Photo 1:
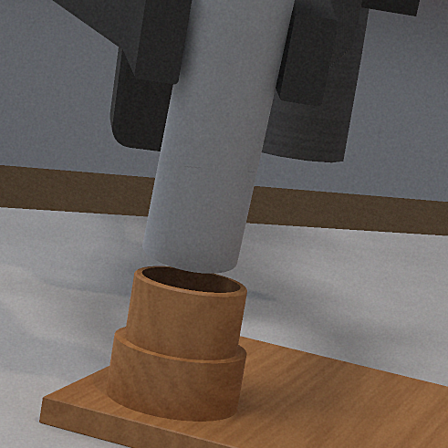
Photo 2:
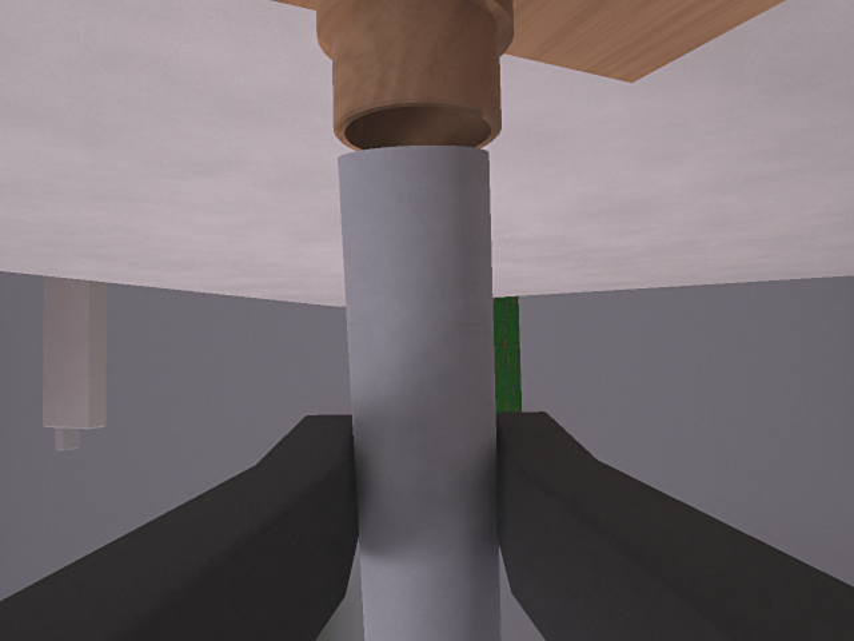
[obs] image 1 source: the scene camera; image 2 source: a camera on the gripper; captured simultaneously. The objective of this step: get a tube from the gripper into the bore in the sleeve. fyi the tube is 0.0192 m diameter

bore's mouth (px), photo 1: (191,279)
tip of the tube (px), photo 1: (190,253)
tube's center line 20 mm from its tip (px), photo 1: (209,159)
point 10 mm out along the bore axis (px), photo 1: (199,230)
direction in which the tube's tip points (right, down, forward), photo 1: [-0.21, 0.91, 0.35]
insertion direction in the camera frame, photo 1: [-0.17, 0.97, 0.18]
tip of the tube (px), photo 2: (413,156)
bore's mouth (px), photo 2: (417,134)
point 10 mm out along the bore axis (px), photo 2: (419,208)
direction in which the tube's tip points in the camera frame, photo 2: [-0.04, -0.99, -0.13]
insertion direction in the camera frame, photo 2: [-0.02, -1.00, 0.05]
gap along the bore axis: 4.4 mm
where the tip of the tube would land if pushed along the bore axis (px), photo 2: (412,123)
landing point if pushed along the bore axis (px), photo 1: (186,274)

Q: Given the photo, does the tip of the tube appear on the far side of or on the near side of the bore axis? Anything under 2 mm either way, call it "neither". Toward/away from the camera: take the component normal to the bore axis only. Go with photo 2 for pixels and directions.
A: near side

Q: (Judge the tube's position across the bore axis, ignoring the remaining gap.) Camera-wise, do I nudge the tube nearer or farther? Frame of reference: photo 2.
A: farther

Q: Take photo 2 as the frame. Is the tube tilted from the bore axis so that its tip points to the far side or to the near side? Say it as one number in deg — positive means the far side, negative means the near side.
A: -10

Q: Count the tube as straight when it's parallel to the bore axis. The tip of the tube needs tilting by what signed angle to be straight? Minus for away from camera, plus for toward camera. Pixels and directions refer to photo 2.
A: -10°

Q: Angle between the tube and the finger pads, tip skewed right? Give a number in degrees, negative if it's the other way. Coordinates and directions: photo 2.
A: -1

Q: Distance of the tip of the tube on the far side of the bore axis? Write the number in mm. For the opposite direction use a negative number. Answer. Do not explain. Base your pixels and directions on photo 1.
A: 4.2

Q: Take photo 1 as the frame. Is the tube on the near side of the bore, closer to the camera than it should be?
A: No

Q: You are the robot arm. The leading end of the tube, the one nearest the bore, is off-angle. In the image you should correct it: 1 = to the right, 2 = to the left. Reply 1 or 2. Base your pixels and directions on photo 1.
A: 1
